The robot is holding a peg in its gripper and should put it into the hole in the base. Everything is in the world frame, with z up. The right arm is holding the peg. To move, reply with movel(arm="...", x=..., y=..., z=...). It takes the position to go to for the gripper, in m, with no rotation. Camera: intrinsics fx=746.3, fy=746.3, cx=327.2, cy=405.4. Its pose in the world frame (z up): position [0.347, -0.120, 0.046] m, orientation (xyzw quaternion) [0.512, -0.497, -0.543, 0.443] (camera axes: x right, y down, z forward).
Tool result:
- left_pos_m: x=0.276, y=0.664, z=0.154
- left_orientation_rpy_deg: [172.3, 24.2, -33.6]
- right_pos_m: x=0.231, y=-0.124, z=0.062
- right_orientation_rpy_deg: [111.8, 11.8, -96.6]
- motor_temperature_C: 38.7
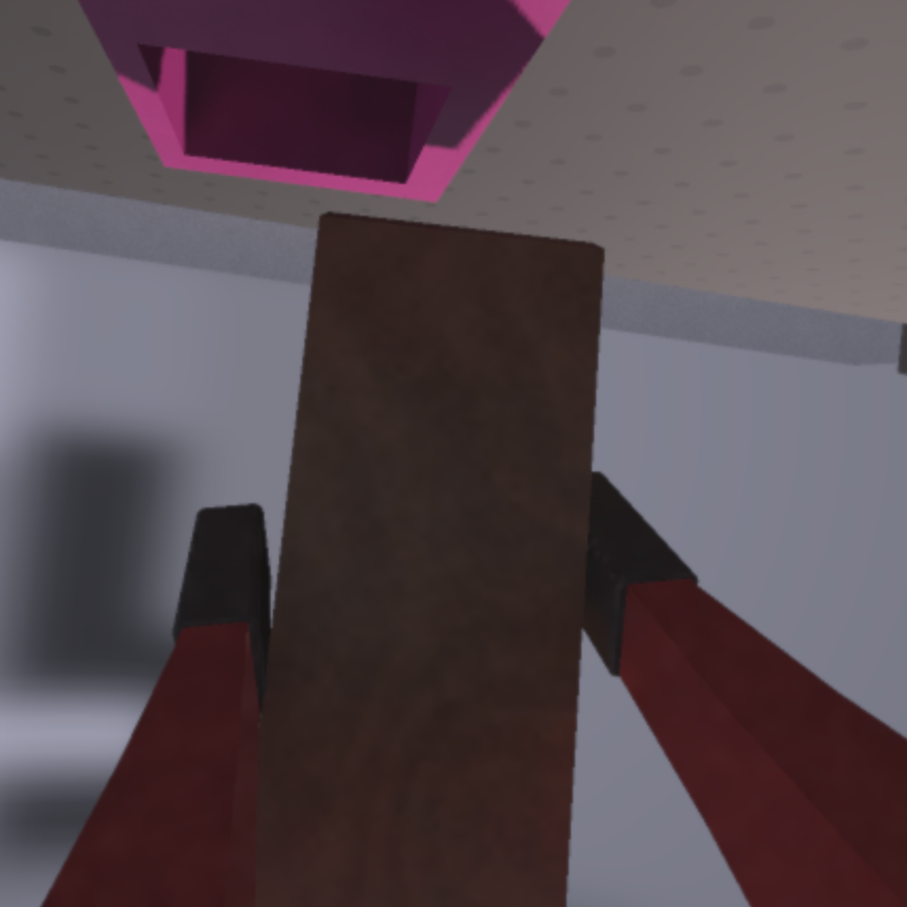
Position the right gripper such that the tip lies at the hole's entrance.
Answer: movel(arm="right", x=0.234, y=-0.099, z=0.042)
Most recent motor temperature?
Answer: 38.7 C
